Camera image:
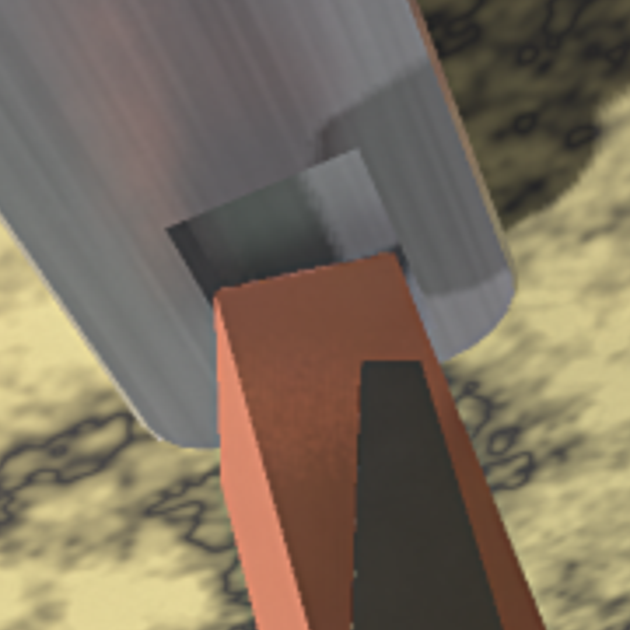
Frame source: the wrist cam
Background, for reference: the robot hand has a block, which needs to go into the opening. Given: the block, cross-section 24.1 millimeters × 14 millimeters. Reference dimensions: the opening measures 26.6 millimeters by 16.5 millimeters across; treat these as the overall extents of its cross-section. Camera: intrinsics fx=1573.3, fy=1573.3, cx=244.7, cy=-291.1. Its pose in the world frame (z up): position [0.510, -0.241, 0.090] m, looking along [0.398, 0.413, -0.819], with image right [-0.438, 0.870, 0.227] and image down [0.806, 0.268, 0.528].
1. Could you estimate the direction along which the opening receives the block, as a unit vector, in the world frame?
[0.00, 0.00, -1.00]
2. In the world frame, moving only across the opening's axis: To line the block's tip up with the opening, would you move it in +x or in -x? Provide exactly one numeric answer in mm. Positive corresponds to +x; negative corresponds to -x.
-1.2
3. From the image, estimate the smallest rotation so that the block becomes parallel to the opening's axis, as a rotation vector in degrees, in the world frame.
[0, 1, 0]
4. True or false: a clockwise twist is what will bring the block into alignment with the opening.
False
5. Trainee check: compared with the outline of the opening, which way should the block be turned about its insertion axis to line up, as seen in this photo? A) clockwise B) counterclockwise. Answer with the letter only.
B
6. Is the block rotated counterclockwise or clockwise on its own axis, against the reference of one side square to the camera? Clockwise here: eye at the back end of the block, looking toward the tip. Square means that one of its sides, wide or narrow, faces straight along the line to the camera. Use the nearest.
clockwise
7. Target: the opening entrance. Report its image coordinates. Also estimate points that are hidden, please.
(309, 281)
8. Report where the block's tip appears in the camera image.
(301, 364)
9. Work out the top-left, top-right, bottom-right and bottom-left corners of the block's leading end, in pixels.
(222, 288), (381, 253), (372, 432), (228, 467)
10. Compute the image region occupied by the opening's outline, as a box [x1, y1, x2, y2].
[164, 148, 437, 399]
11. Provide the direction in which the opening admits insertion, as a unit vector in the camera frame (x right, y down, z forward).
[-0.23, -0.53, 0.82]
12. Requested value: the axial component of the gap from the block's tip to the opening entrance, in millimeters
7.5 mm
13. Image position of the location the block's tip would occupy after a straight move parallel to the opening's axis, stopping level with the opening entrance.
(278, 287)
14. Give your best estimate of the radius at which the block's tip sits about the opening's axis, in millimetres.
2.6 mm
